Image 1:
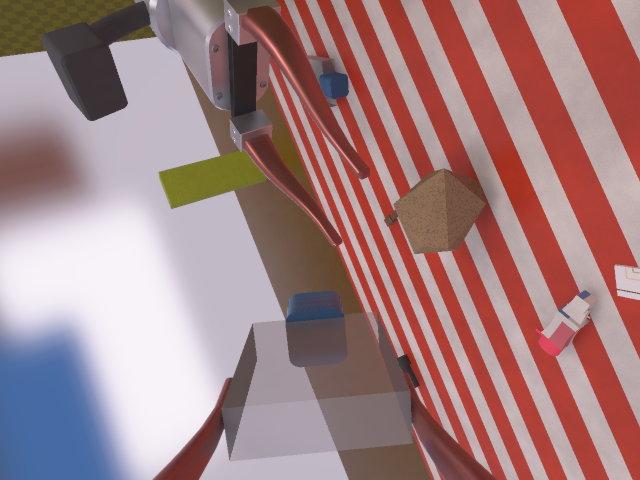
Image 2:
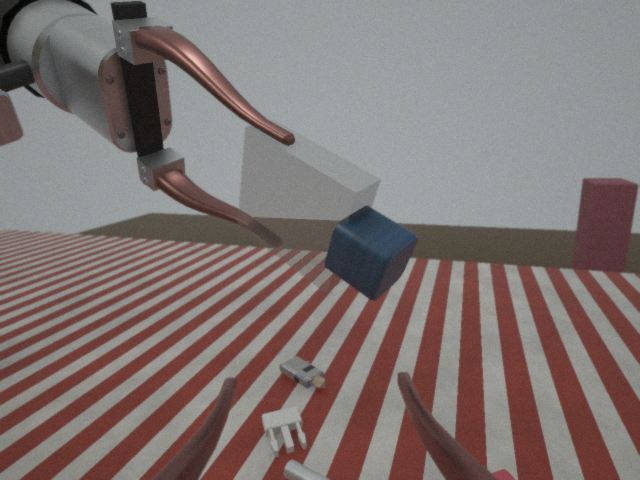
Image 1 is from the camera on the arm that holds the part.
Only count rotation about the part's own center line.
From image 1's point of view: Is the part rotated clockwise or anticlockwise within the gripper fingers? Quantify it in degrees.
Anticlockwise, 4 deg
